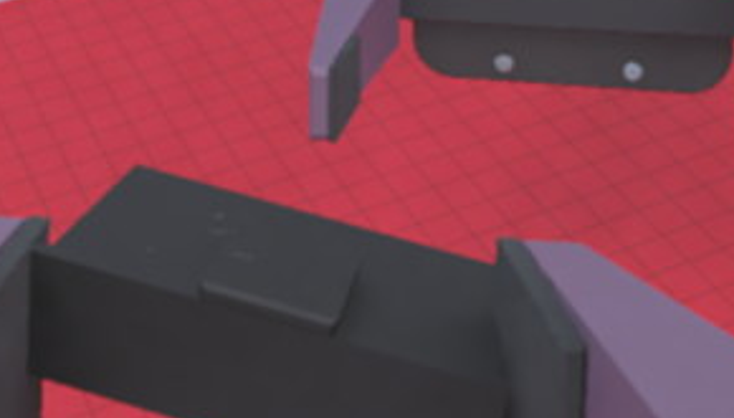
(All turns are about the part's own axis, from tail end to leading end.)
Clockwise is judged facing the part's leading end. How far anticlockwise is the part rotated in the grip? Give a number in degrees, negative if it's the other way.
+10
